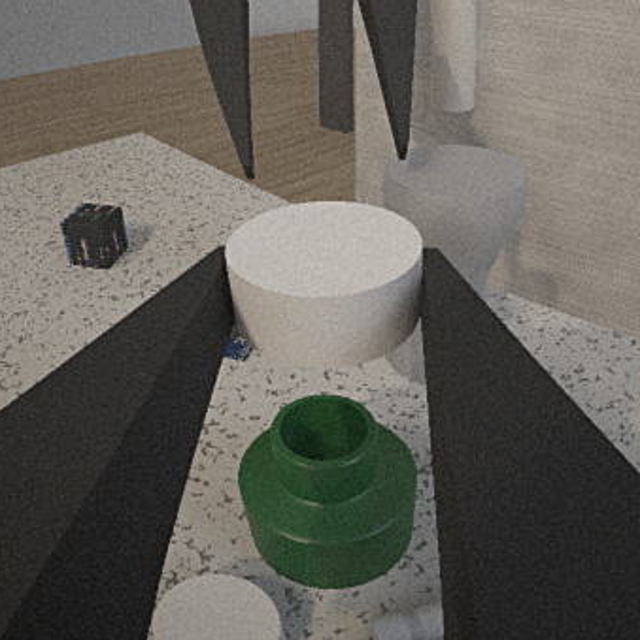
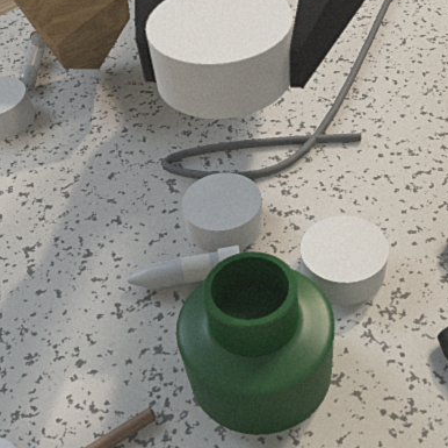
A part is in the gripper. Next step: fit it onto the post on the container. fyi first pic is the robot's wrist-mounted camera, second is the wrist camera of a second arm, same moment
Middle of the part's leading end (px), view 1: (327, 309)
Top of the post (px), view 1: (323, 428)
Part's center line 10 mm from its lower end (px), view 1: (324, 265)
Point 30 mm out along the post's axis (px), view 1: (317, 349)
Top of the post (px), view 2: (249, 287)
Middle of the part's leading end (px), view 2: (224, 76)
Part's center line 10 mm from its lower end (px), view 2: (221, 39)
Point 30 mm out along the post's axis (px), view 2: (241, 220)
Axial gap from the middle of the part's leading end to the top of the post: 59 mm
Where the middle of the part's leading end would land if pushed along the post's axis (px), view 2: (244, 231)
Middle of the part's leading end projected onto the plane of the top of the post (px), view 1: (338, 491)

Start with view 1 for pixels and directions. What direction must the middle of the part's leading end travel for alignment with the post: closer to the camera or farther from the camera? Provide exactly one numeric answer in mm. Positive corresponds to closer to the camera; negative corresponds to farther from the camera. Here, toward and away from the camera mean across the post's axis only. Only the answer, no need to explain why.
-23

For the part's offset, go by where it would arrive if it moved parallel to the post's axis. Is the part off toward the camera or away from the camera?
toward the camera
